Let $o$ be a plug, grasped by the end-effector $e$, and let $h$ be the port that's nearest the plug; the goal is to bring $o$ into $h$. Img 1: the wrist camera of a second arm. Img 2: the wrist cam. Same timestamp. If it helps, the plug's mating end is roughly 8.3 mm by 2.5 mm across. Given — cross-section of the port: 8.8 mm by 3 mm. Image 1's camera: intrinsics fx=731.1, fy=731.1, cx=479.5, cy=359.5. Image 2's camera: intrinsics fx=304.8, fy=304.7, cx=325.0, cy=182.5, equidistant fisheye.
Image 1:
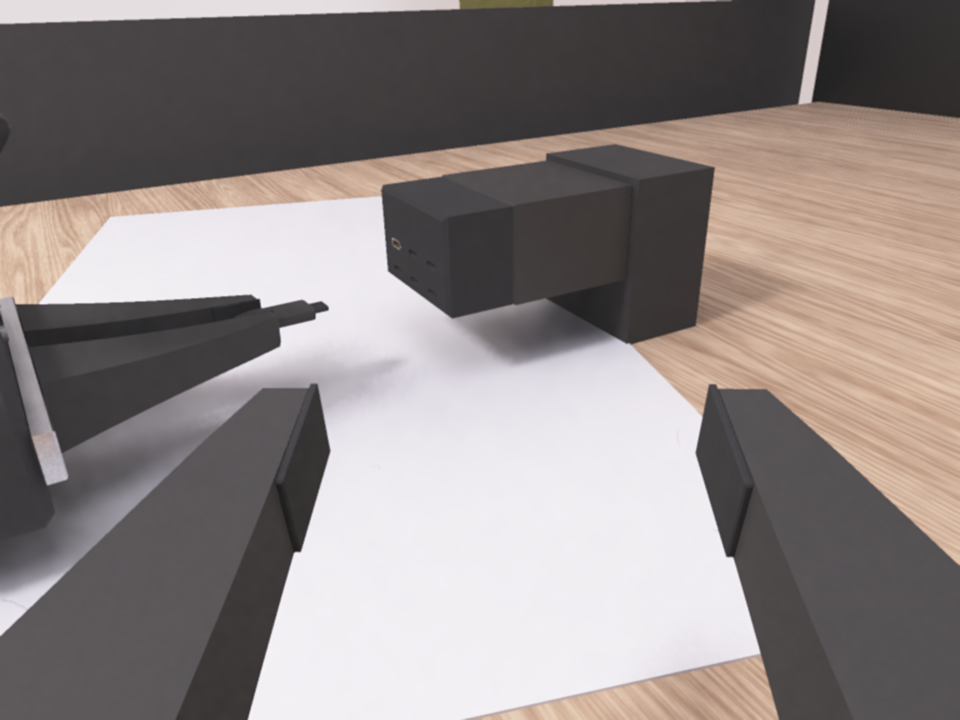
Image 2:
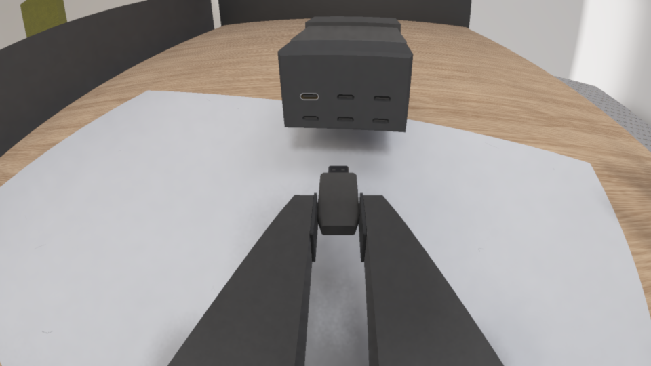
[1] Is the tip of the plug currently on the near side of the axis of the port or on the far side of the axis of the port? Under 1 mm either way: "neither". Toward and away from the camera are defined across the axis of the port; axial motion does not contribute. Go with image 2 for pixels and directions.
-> Far side
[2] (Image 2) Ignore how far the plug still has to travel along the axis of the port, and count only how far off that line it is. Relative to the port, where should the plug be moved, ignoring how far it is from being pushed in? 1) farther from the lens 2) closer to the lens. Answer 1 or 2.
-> 2
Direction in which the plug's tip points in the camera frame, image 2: [0.03, -0.58, 0.81]
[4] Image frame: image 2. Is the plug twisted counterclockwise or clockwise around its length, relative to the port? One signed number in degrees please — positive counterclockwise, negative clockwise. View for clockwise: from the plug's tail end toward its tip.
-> 0
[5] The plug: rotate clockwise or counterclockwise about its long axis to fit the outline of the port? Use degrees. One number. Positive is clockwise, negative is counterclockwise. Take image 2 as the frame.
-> 0
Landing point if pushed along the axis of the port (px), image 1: [415, 286]
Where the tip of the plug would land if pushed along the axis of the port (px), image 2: [345, 123]
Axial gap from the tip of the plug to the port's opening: 40.9 mm
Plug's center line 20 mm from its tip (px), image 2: [338, 198]
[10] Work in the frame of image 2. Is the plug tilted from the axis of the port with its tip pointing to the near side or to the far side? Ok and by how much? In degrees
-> 2° to the far side
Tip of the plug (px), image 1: [325, 305]
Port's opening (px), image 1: [414, 281]
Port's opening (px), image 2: [345, 119]
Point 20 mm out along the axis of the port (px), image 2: [342, 137]
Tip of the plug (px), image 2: [338, 167]
